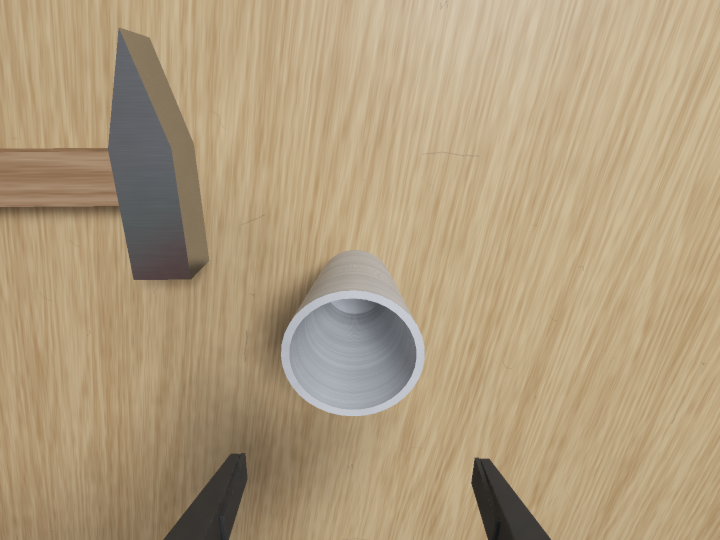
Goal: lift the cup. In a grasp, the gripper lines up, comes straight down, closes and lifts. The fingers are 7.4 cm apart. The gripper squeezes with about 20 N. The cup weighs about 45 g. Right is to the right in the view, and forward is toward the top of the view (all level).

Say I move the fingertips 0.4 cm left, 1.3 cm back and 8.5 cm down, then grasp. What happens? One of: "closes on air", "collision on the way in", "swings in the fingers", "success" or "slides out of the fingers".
success

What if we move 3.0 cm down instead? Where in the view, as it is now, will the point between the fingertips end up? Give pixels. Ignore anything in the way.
(360, 408)

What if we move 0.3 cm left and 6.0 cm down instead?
(352, 367)

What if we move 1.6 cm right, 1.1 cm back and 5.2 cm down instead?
(396, 397)

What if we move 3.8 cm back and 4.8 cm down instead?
(360, 452)

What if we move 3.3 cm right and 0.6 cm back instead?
(459, 483)

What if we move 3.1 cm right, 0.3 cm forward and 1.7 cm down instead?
(446, 425)
